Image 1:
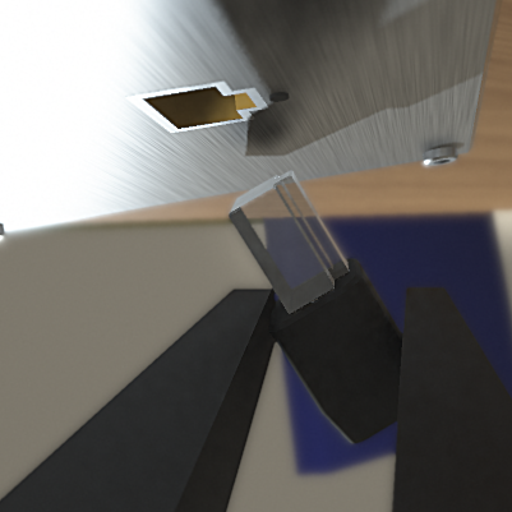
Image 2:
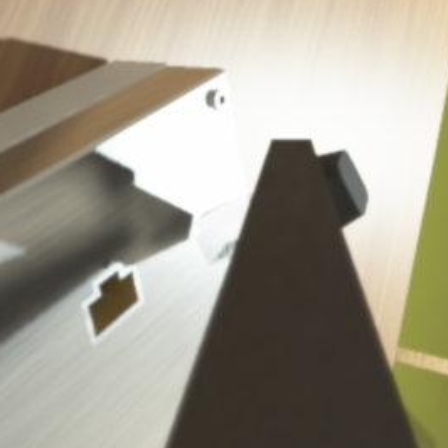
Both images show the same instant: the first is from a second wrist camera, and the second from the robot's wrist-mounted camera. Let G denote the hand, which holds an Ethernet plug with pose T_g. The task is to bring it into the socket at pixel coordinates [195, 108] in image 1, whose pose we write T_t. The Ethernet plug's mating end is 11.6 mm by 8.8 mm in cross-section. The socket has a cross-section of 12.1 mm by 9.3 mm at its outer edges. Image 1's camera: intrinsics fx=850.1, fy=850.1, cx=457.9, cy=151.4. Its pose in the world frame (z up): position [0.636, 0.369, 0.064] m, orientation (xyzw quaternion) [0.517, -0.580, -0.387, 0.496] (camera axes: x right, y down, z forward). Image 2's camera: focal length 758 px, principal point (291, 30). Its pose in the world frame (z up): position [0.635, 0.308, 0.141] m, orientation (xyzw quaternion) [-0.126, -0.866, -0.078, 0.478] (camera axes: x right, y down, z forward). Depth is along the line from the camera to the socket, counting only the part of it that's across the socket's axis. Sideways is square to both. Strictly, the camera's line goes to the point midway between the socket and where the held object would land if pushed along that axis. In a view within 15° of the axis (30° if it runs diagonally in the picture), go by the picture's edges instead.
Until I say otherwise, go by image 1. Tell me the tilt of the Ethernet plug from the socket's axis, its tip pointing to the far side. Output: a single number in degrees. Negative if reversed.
-18
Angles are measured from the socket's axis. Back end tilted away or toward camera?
away
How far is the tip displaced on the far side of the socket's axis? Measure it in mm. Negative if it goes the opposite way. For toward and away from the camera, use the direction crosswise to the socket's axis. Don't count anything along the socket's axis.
23.5
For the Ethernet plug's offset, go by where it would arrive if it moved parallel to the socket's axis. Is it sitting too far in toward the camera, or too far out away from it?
Too far out away from it
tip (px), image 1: (253, 193)
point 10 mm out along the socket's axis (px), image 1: (206, 203)
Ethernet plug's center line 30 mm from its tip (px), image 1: (369, 381)
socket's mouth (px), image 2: (114, 302)
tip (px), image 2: (210, 239)
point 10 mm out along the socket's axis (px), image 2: (153, 314)
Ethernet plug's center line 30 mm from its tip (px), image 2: (335, 188)
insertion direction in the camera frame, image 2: [-0.85, -0.01, 0.53]
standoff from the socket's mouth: 4.8 mm
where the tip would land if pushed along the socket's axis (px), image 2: (192, 236)
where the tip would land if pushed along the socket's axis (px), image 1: (249, 157)
